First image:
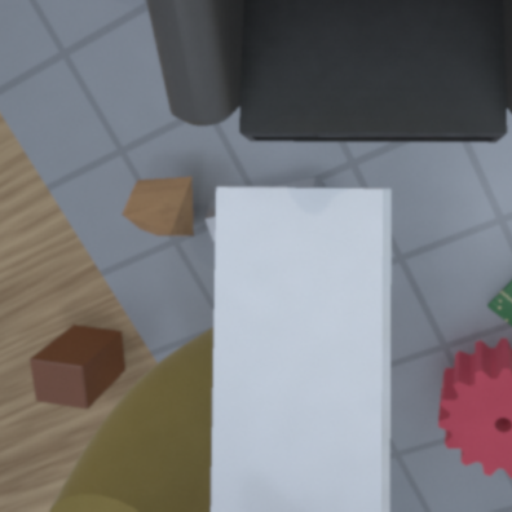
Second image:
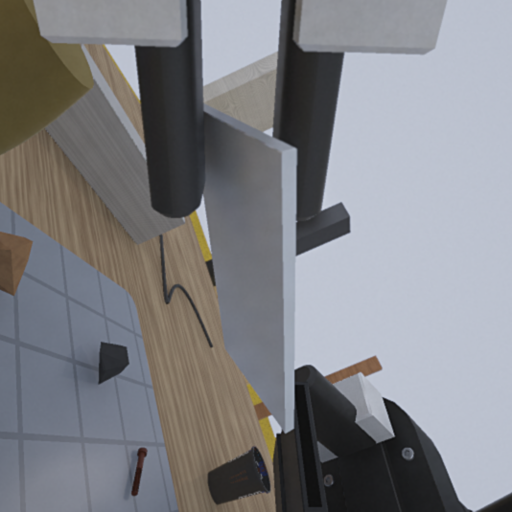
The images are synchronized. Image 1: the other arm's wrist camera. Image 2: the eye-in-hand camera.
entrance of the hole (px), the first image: (374, 139)
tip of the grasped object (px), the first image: (297, 187)
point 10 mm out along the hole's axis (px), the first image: (374, 200)
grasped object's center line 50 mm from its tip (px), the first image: (294, 456)
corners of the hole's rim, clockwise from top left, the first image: (250, 136), (495, 137), (490, 141), (256, 140)
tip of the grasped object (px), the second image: (256, 384)
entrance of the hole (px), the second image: (306, 438)
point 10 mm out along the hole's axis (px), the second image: (310, 420)
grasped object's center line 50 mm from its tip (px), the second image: (246, 265)
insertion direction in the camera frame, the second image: [-0.03, 0.81, 0.59]
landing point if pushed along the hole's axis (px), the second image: (255, 396)
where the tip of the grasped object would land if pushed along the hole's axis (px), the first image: (298, 153)

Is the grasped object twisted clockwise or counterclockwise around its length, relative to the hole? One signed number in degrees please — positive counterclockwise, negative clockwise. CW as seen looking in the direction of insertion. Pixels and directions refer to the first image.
30

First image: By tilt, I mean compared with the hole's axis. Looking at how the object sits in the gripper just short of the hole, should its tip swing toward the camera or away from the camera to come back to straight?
Its tip should swing 5° away from the camera.

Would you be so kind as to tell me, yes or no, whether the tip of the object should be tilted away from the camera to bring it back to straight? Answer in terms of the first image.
Yes

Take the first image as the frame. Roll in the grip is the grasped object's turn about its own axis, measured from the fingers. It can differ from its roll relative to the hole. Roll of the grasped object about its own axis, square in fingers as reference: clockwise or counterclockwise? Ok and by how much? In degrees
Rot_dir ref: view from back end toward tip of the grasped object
counterclockwise, 30°

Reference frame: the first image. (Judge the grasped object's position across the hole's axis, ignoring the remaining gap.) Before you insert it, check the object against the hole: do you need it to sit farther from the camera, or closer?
Closer

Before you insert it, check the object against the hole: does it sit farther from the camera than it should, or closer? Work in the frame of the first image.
Farther

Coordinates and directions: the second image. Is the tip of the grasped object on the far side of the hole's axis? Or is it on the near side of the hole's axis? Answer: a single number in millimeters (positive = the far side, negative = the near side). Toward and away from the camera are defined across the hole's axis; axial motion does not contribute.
11.1
